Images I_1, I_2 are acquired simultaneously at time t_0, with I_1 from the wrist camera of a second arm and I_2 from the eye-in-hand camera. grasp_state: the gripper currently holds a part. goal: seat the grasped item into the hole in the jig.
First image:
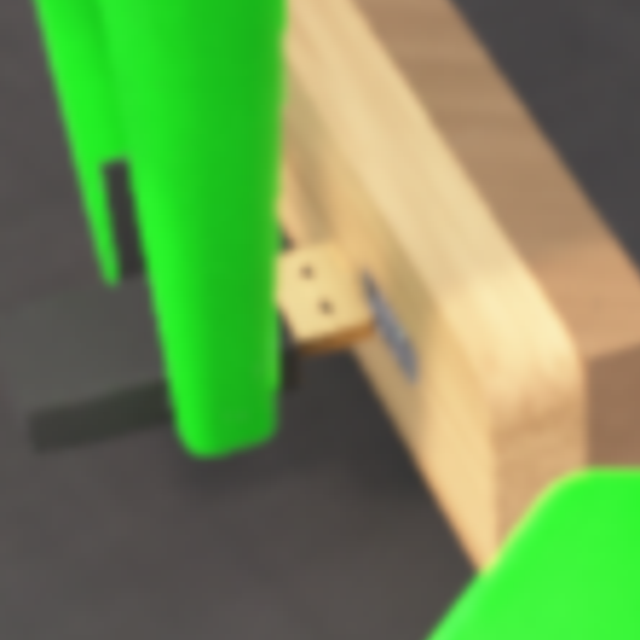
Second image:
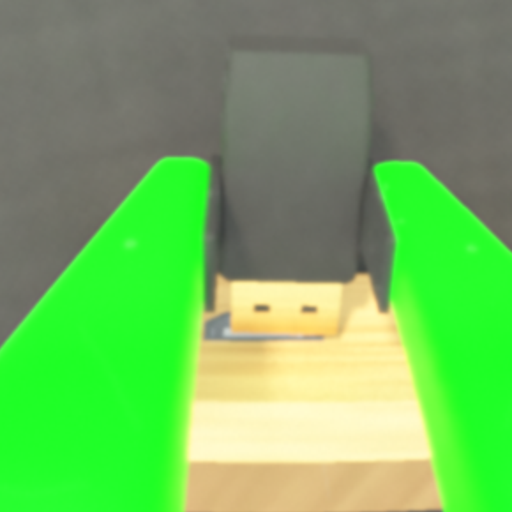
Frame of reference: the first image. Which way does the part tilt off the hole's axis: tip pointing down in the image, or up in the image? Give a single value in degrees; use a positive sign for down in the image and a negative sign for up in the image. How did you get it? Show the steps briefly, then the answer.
Tip at (354, 295)
30 mm back along its center line: (90, 365)
If it were straight, that would be at (91, 368)
The difference has a component of 4.0 px up in the image
At about 9.41 px/mm, that's 4.0 / 9.41 = 0.4 mm
Its rear end leans asin(0.4 / 30) = 1° that way, so its tip points down in the image
So: +1
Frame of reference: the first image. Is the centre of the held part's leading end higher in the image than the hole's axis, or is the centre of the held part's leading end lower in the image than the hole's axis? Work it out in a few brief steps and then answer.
Tip at (354, 295), hole at (391, 330)
Gap along the axis ≈ 3.2 mm
Pushed straight in, it lands at (381, 288)
Its miss has a component of 43.4 px up in the image
Scale that way ≈ 9.08 px/mm
Offset = 43.4 / 9.08 = 4.8 mm
So: higher
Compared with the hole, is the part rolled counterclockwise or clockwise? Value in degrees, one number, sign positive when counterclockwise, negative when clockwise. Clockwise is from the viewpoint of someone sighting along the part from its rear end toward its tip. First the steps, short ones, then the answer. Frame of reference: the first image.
Across its tip, its midline runs from (353, 280) to (355, 311)
Matched to the hole, that would run from (352, 279) to (355, 311)
So it's rolled about 1° clockwise
So: -1
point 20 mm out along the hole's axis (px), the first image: (220, 379)
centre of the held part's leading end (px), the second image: (283, 325)
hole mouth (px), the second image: (263, 326)
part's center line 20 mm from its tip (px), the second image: (291, 193)
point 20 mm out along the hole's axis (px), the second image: (267, 200)
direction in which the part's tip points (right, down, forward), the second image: [-0.02, 0.90, 0.43]
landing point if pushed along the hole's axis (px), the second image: (282, 344)
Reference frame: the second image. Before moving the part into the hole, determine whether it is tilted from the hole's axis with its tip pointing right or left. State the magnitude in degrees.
1° left
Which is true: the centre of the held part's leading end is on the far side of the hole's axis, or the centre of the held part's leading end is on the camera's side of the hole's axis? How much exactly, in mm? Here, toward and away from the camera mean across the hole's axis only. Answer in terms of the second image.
4.0 mm to the camera's side
